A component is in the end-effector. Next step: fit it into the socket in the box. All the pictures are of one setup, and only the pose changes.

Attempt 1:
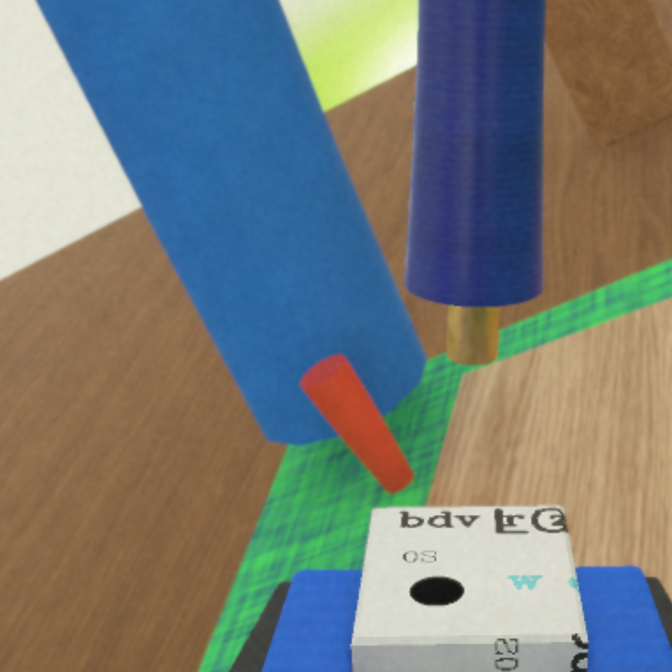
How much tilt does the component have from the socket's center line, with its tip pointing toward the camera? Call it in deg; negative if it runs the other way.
-1.4
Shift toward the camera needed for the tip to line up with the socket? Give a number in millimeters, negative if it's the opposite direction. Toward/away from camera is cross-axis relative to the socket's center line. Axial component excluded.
1
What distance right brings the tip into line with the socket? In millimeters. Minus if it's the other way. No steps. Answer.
-3

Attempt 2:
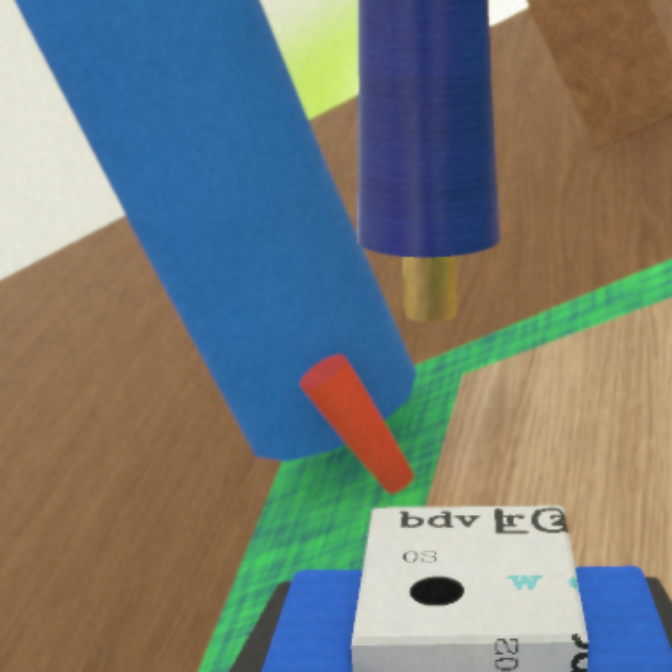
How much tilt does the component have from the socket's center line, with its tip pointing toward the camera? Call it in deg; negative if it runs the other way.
0.0
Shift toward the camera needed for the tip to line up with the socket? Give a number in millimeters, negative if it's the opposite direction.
0
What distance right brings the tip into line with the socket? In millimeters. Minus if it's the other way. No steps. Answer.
0

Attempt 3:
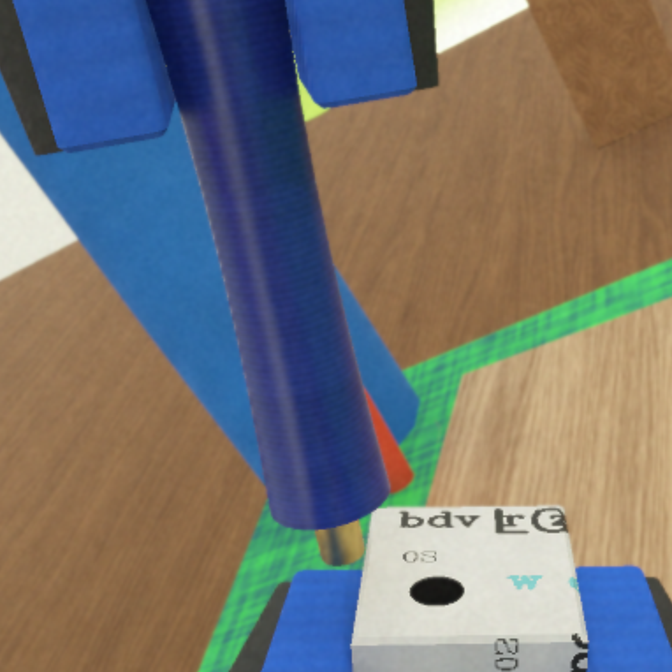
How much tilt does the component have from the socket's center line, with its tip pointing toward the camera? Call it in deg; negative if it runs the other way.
-0.9
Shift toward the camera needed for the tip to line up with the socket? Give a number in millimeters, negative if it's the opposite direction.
7
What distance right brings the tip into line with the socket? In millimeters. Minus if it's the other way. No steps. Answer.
9

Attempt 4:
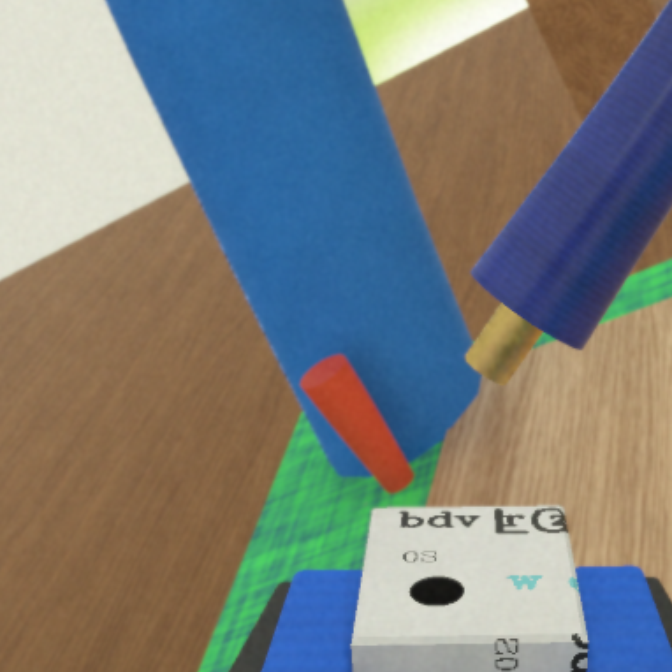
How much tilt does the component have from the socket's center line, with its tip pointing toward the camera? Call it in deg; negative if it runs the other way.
6.4
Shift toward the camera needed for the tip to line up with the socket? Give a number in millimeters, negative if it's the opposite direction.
1
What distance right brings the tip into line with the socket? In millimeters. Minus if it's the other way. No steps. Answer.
-5

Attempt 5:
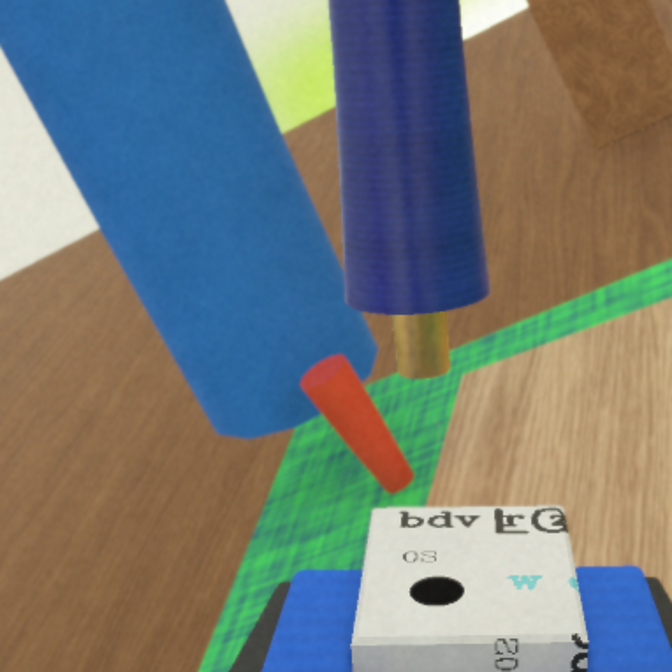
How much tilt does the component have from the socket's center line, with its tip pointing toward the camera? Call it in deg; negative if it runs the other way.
2.3
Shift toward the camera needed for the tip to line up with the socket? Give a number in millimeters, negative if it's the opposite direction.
-3
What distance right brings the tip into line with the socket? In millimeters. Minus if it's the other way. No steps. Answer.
1

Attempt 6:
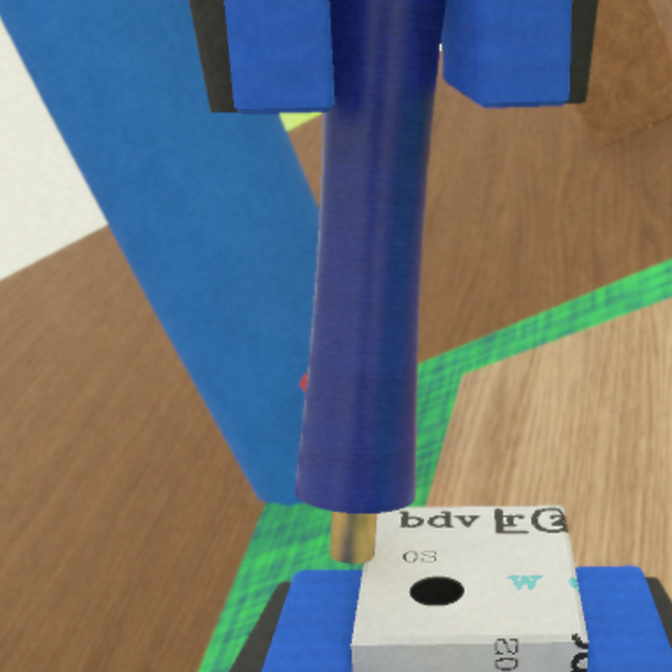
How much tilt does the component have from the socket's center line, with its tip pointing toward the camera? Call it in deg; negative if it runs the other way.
8.9
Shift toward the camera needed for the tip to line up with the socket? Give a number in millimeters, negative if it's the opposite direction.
6
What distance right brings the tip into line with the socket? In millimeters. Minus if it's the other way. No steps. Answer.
8

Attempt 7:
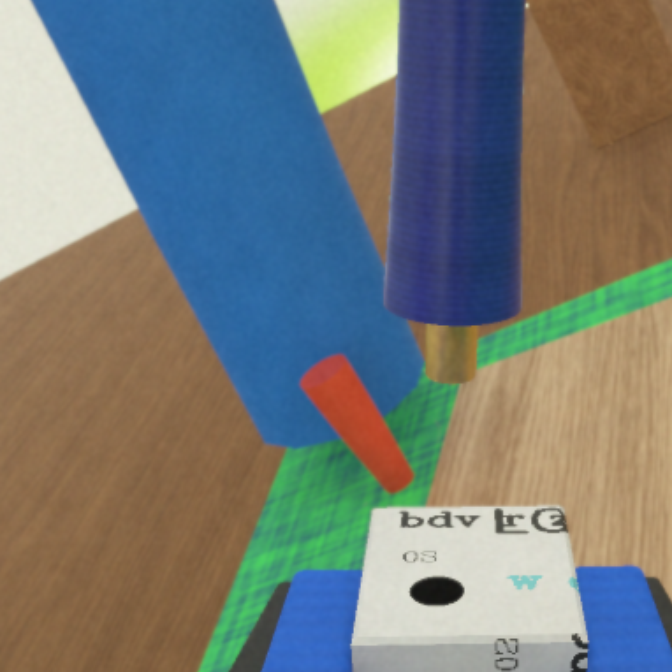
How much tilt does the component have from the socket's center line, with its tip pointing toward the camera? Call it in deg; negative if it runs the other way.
-0.4
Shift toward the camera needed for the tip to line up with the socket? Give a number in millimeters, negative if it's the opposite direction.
0
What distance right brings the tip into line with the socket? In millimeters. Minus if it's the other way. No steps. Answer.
-2

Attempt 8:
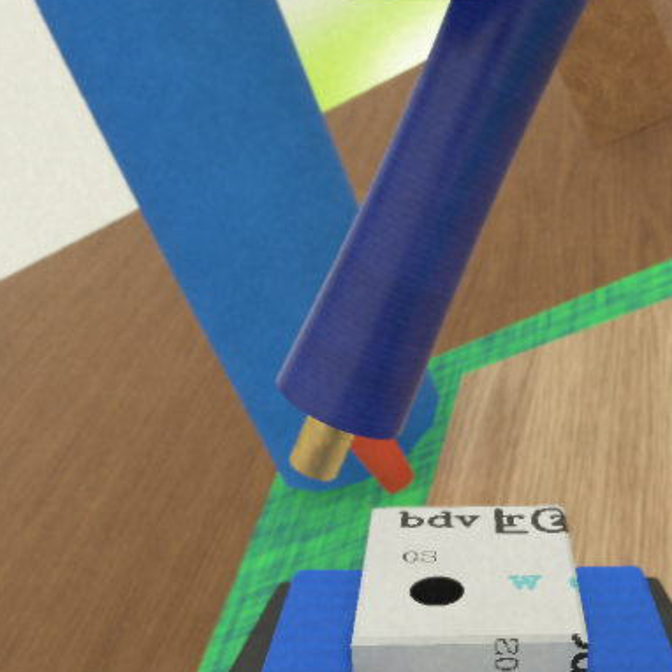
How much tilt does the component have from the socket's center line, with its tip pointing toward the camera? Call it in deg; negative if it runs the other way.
2.2
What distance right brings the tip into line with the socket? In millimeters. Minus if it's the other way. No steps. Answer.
11
